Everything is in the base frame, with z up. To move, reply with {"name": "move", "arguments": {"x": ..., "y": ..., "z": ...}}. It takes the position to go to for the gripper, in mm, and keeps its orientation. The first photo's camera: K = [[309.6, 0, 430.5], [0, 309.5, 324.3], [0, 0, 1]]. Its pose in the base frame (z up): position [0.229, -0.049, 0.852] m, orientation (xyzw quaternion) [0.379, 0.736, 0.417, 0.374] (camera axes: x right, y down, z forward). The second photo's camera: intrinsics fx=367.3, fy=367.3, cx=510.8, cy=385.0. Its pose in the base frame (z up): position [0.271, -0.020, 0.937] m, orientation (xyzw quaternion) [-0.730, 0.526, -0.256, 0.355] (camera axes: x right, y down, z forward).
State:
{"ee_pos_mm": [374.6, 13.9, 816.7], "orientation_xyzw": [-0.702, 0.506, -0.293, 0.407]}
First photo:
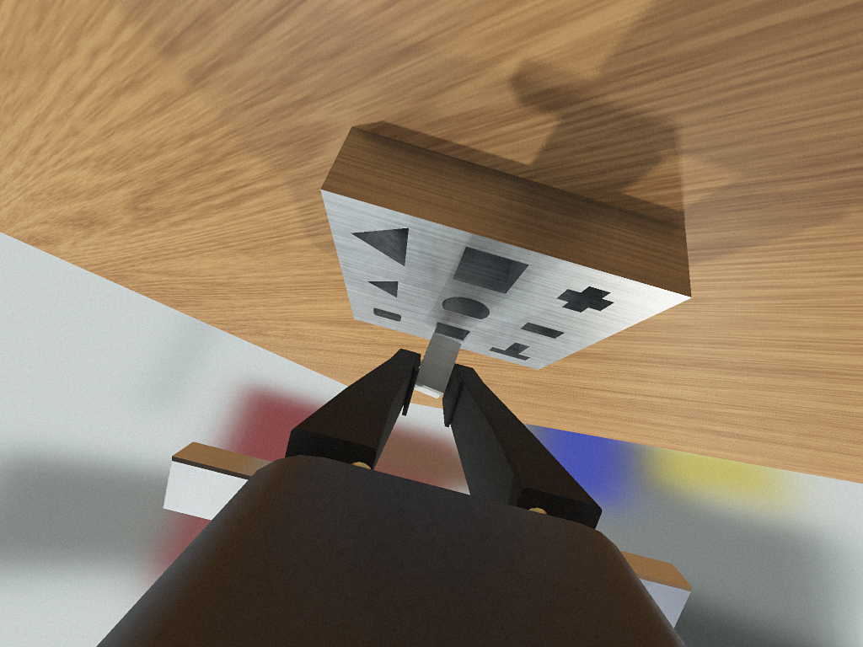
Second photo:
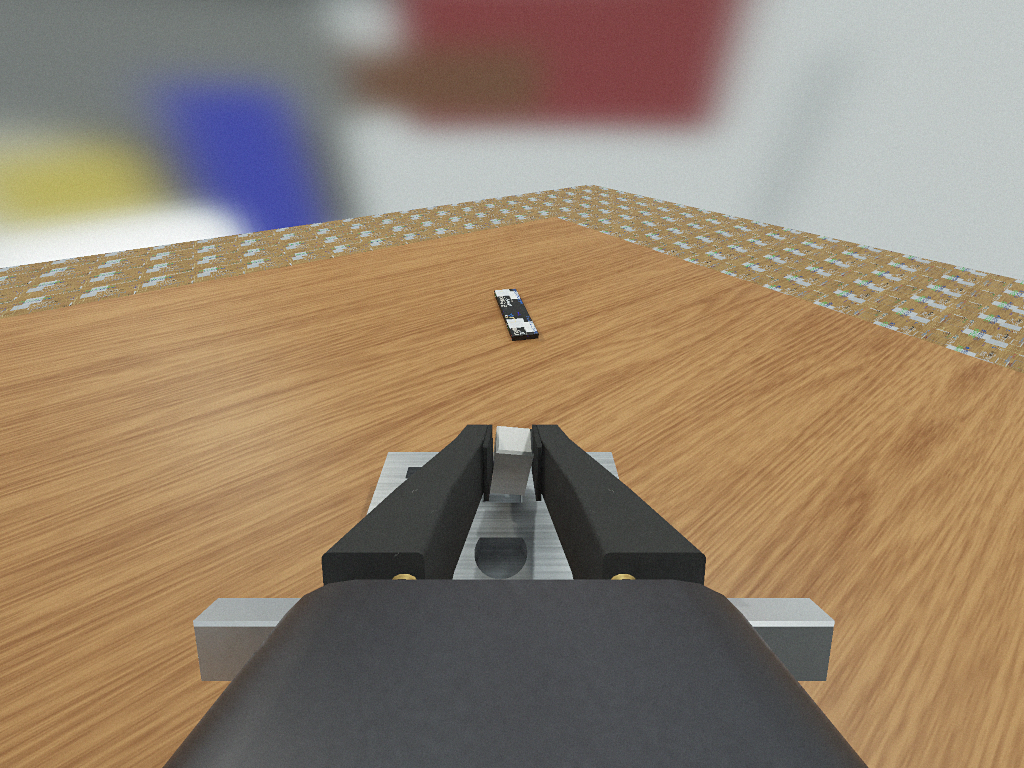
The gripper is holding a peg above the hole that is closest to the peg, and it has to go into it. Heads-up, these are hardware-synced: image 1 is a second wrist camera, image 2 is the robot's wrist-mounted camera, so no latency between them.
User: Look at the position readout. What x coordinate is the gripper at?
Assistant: 374.6 mm
